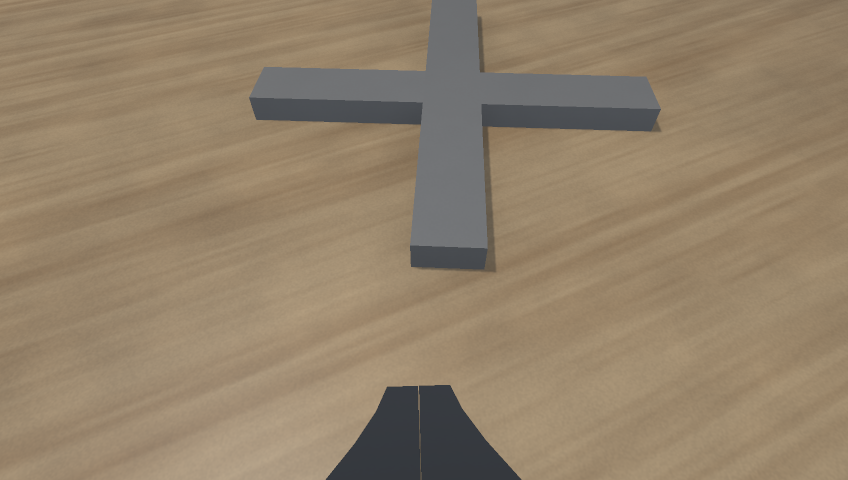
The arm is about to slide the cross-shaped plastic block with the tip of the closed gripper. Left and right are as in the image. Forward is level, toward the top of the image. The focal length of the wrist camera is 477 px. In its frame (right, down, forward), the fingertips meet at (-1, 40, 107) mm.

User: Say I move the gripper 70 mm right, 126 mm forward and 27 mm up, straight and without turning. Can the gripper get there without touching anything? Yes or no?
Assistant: Yes

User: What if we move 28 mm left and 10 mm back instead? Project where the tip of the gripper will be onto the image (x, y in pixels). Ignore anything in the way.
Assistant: (286, 465)
